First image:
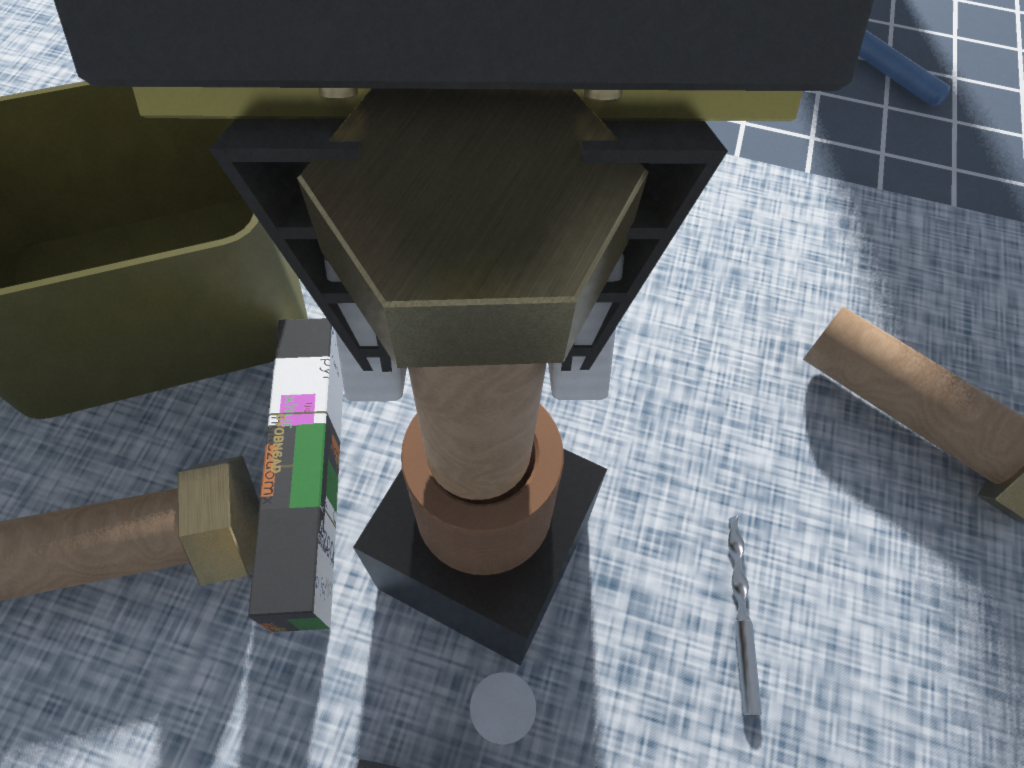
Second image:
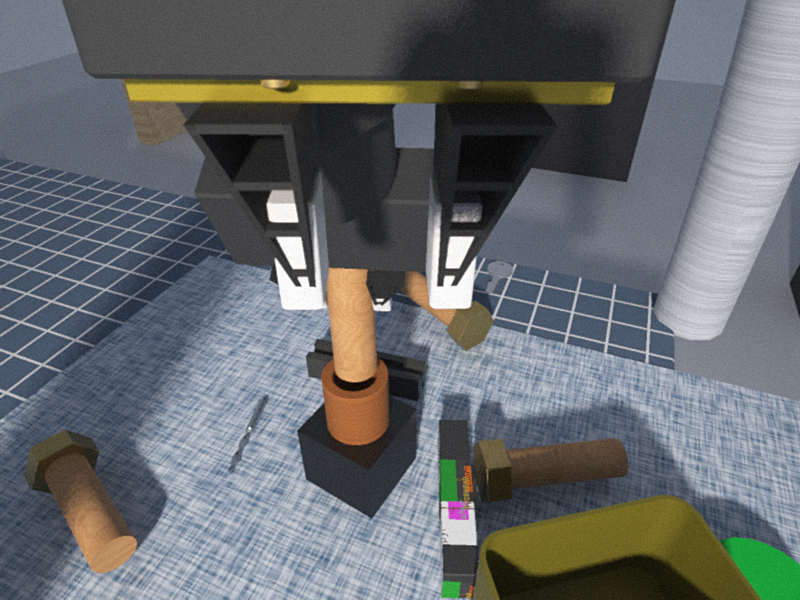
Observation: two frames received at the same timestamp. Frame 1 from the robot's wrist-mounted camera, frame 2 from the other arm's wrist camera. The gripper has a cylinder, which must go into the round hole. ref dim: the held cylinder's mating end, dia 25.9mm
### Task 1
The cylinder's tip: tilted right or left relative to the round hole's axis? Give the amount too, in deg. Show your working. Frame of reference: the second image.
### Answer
Tip at (356, 367)
50 mm back along its center line: (351, 300)
If it were straight, that would be at (351, 302)
The difference has a component of 0.2 px left
At about 1.8 px/mm, that's 0.2 / 1.8 = 0.1 mm
Its top leans asin(0.1 / 50) = 0° that way
=> 0 degrees

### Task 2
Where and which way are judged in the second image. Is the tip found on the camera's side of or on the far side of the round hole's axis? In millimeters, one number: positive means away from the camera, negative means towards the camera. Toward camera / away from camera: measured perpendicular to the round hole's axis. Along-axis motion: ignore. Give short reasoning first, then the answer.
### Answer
The second image: tip at (356, 367), round hole at (354, 374)
The first image: tip at (478, 448), round hole at (482, 452)
Let g be the gap along the axis, d the offset away from the second image's camera, and s the offset to the right in the second image
s ≈ 1.2 mm
In the second image it looks 4.3 mm out along the axis: 0.71 g + 0.71 d = 4.3
In the first image it looks 0.9 mm out along the axis: 0.39 g - 0.91 d - 0.16 s = 0.9
Solving: g = 5.1 mm, d = 1.0 mm
=> 1.0
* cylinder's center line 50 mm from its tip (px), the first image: (477, 353)
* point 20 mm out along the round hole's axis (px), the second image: (352, 350)
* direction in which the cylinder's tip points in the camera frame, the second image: [0.01, 0.83, 0.56]
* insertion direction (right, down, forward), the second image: [0.00, 0.80, 0.60]
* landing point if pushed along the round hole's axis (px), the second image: (356, 373)
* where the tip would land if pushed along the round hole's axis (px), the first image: (478, 456)

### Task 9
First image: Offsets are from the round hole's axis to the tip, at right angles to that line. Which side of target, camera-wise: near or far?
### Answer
Near.

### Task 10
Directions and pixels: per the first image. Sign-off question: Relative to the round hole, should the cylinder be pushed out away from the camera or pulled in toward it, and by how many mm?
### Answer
Out away from the camera, 1.2 mm
